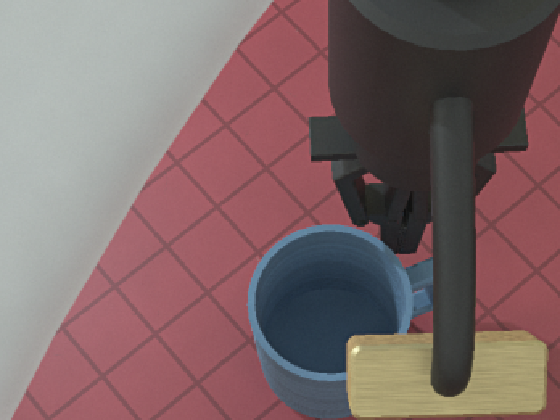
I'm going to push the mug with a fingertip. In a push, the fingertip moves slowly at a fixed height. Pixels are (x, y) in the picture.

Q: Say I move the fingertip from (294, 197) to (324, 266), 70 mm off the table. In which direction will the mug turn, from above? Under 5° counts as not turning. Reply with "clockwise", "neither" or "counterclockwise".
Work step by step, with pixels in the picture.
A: In the picture, it goes mostly down.
The center of mass is at (340, 327). Projected to the push's height, it's at (341, 306).
The push's line passes through the center of mass.
Pushing down, through the center of mass, slides it with almost no turn.
Answer: neither
